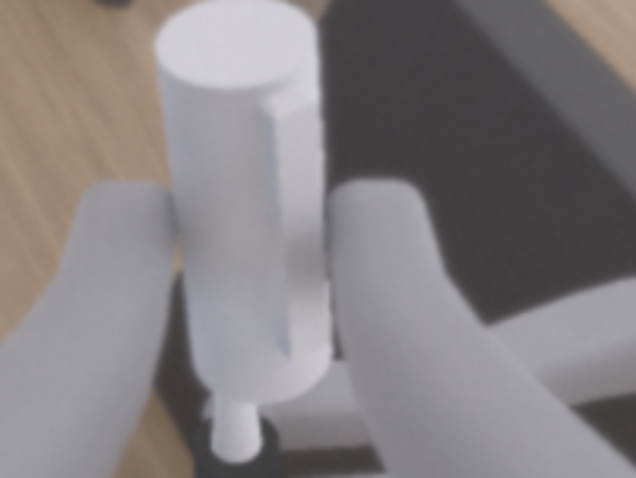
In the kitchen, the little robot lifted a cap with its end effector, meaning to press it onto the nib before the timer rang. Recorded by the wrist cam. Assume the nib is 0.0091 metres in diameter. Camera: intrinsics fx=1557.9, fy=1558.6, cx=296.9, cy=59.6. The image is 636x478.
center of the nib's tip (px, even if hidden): (233, 359)
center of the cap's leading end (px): (262, 354)
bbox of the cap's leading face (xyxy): [193, 305, 331, 406]
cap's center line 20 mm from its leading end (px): (247, 176)
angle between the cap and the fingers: 70°
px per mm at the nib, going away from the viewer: 8.3
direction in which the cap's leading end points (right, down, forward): [0.05, 0.81, 0.58]
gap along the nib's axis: 3.1 mm
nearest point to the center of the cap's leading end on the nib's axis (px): (232, 335)
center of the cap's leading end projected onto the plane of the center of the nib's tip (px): (263, 378)

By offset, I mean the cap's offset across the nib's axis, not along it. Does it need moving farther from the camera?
Yes.

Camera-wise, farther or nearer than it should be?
Nearer

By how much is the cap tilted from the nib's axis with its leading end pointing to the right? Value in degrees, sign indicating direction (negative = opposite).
3

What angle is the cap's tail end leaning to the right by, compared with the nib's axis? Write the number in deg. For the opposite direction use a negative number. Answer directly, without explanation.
-3
